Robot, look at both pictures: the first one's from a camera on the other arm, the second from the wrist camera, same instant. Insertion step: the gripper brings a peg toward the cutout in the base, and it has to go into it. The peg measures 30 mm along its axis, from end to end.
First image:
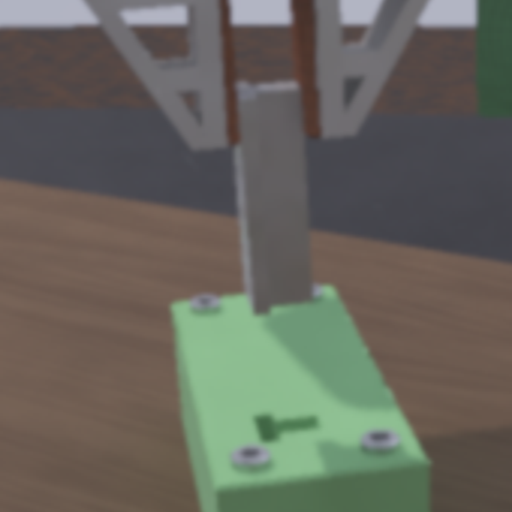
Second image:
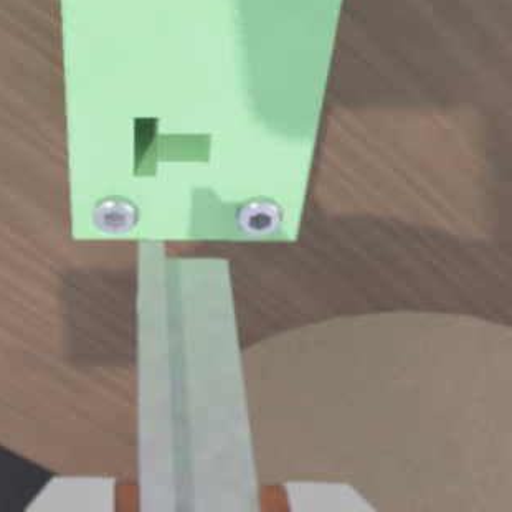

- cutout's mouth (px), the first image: [288, 425]
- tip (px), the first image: [280, 302]
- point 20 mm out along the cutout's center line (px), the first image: [279, 294]
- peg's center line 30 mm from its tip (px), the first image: [266, 89]
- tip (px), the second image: [181, 269]
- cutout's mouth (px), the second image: [172, 148]
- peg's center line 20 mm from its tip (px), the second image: [194, 462]
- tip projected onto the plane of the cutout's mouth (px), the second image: [172, 149]
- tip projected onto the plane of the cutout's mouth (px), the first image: [288, 426]
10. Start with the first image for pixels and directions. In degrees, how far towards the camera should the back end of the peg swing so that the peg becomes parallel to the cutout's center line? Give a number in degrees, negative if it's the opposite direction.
-0.1
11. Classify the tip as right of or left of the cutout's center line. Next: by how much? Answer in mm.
0.0 mm
